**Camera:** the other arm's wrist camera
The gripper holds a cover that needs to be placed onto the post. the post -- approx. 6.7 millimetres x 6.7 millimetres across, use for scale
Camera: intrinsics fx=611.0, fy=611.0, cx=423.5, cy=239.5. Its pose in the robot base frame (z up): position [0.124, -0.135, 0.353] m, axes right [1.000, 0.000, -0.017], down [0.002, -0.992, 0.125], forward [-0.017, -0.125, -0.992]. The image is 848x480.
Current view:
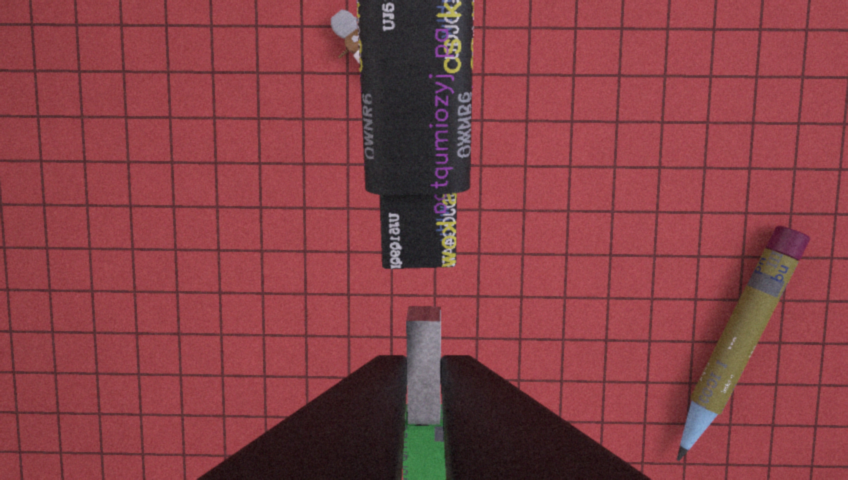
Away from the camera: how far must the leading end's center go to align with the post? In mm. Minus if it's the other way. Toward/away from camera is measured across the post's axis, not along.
-3.4
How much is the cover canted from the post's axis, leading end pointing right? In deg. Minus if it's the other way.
0
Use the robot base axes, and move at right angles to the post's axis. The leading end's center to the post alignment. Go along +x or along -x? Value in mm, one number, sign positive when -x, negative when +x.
-1.2
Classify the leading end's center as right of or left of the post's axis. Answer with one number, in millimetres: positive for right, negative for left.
-1.1
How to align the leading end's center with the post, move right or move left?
right
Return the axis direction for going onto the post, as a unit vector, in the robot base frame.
[0.00, -0.98, -0.22]
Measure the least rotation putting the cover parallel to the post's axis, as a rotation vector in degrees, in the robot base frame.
[-1, 0, 0]
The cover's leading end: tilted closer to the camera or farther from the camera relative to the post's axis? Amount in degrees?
1 deg farther
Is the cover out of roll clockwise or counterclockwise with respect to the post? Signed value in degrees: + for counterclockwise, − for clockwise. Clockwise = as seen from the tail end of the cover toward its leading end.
6
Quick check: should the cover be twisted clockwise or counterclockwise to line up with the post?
clockwise
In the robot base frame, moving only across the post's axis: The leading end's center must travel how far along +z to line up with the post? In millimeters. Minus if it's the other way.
3.2
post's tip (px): (423, 313)
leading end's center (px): (417, 254)
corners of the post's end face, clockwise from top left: (408, 305), (440, 306), (440, 321), (406, 320)
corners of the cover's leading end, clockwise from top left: (382, 242), (449, 240), (456, 267), (381, 270)
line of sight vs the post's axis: 63 deg
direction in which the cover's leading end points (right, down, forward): [0.01, 0.93, 0.36]
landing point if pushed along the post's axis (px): (418, 306)
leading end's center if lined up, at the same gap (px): (423, 260)
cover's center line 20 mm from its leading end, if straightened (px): (416, 156)
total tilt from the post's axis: 1 deg
